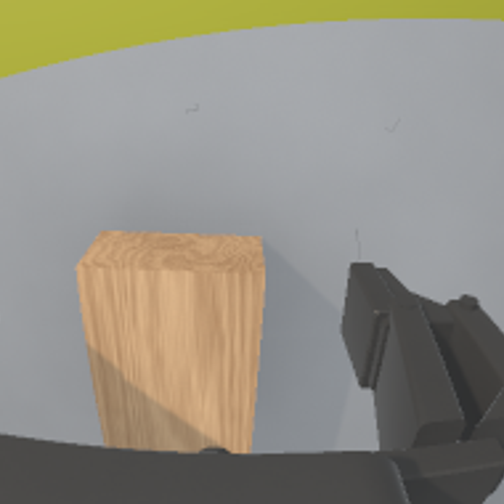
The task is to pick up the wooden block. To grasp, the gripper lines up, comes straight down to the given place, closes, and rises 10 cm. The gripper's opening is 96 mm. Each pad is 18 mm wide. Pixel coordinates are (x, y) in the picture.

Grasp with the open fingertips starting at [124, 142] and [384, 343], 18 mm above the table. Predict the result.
It slips out as the fingers close.
